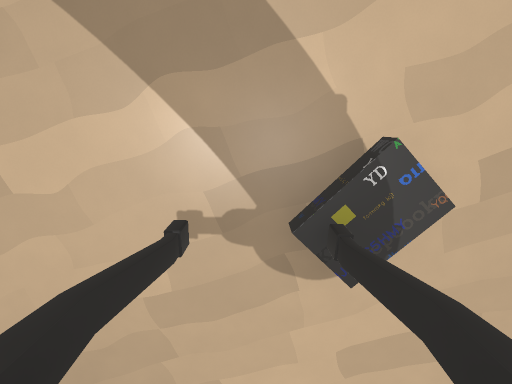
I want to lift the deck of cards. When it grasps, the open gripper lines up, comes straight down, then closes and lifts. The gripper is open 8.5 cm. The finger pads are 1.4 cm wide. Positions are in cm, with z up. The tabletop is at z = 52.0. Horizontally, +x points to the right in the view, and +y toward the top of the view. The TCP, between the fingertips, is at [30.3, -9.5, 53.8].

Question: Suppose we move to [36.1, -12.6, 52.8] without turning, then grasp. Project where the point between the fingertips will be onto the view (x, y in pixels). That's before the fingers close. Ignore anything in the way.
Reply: [342, 267]

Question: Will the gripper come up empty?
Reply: Yes.
